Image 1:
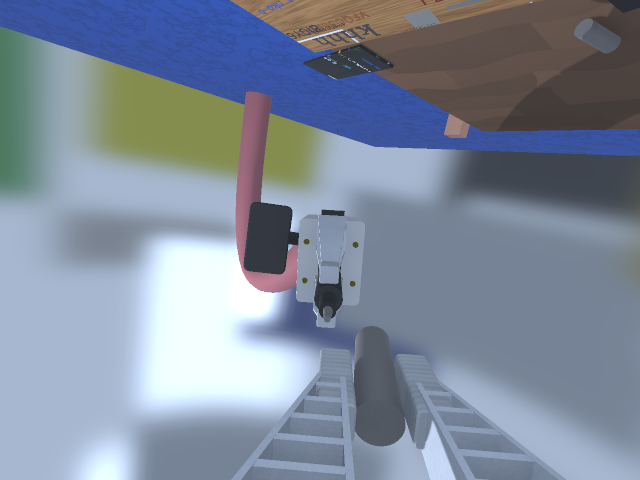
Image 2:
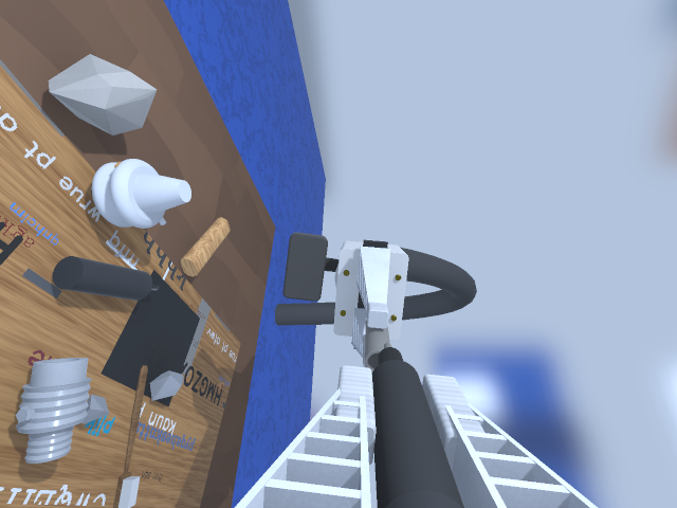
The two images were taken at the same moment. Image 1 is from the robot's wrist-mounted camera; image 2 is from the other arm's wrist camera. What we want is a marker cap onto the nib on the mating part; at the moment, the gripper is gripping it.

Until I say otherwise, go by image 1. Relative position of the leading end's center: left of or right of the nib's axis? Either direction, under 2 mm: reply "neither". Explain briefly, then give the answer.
Leading end at (372, 341), nib at (327, 319)
Gap along the axis ≈ 20.2 mm
Pushed straight on, it lands at (366, 320)
Its miss has a component of 39.1 px right
Scale that way ≈ 2.17 px/mm
Offset = 39.1 / 2.17 = 18.0 mm
=> right

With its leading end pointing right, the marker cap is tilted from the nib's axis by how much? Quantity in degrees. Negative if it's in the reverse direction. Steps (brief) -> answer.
Leading end at (372, 341)
30 mm back along its center line: (376, 391)
If it were straight, that would be at (385, 390)
The difference has a component of 9.0 px left
At about 3.41 px/mm, that's 9.0 / 3.41 = 2.6 mm
Its back end leans asin(2.6 / 30) = 5° that way, so its leading end points right
=> 5

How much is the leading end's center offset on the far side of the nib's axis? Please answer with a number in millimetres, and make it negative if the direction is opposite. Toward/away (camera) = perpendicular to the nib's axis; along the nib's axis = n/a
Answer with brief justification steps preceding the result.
Image 1: leading end at (372, 341), nib at (327, 319)
Image 2: leading end at (378, 362), nib at (387, 346)
Let g be the gap along the axis, d the offset away from image 1's camera, and s the offset to the right in image 1
s ≈ 18.0 mm
In image 1 it looks 7.3 mm out along the axis: 0.4 g + 0.91 d - 0.15 s = 7.3
In image 2 it looks -7.0 mm out along the axis: 0.42 g - 0.4 d - 0.81 s = -7.0
Solving: g = 20.1 mm, d = 2.2 mm
=> 2.2

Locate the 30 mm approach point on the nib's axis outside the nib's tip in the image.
(325, 353)

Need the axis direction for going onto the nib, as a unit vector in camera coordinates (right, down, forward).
[0.05, -0.15, 0.99]

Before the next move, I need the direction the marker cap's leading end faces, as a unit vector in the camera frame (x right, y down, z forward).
[0.13, -0.16, 0.98]

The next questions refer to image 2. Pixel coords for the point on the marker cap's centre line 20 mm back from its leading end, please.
(377, 342)

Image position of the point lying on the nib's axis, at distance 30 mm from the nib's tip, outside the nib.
(382, 319)

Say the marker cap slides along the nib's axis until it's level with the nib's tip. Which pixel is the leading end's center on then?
(381, 386)

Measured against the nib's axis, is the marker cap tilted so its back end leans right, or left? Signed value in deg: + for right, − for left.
2

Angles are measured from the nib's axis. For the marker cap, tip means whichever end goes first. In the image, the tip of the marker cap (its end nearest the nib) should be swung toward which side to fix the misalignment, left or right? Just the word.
right
